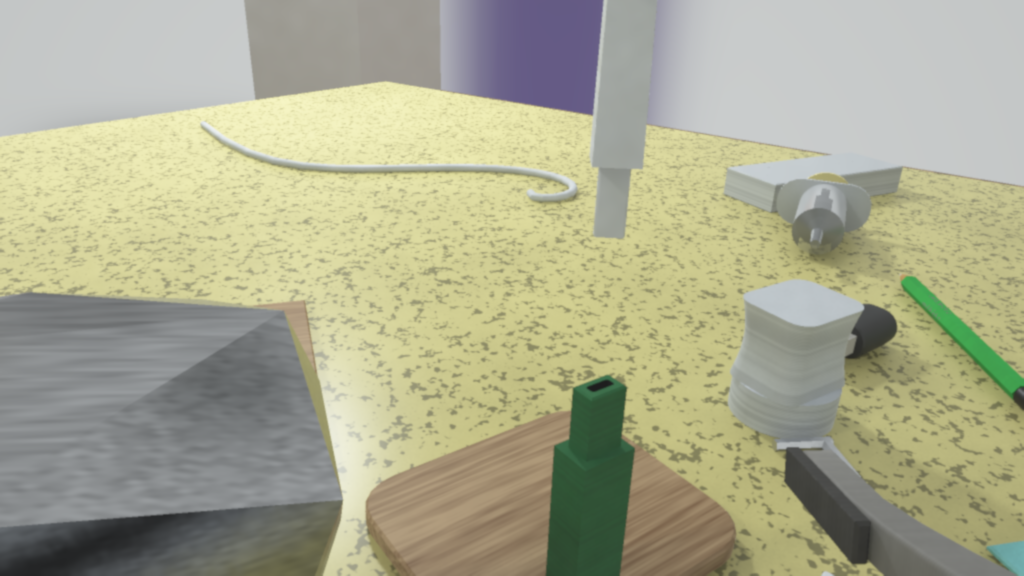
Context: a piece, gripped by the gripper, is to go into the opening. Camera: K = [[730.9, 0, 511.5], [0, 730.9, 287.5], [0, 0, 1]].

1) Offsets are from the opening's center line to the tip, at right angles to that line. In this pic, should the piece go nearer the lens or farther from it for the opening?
Nearer
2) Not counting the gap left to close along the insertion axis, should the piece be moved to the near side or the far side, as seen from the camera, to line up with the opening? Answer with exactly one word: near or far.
near
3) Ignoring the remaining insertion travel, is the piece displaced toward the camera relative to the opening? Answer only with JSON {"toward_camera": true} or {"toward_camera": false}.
{"toward_camera": false}
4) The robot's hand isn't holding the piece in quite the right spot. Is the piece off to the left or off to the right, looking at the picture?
It's off to the left.
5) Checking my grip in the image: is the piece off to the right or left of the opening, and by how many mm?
Left, 0.9 mm
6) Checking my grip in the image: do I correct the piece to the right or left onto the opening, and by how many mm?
Right, 0.9 mm
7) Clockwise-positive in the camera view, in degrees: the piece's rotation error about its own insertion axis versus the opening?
38°
